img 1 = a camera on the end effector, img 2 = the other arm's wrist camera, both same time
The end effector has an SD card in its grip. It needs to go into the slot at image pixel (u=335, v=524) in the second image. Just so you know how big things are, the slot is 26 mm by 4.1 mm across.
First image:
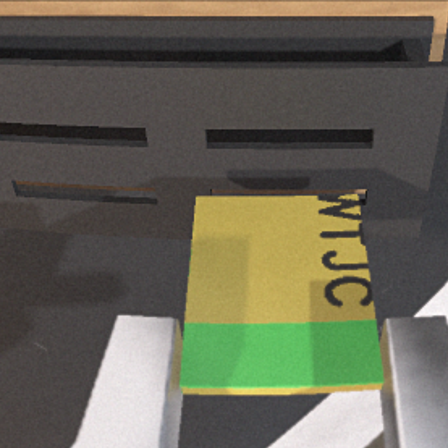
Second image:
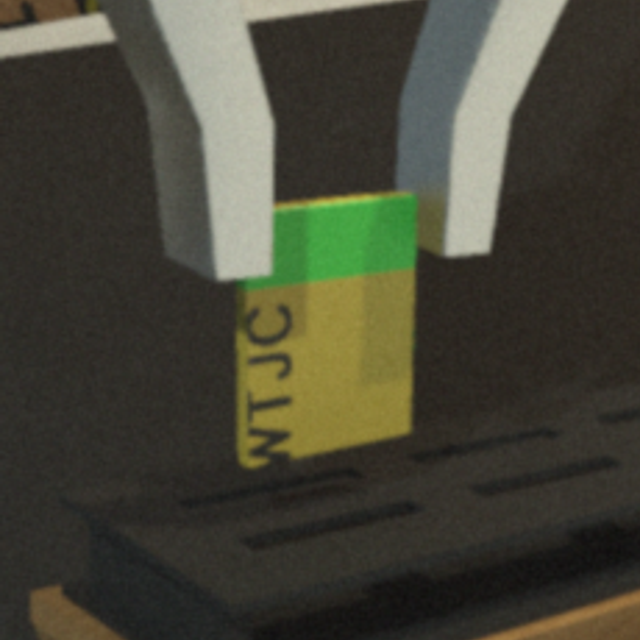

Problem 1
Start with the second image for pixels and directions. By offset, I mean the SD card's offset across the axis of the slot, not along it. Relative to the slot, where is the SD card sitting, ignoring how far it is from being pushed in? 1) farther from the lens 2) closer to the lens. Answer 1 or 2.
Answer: 1

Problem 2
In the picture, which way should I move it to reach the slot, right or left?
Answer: right
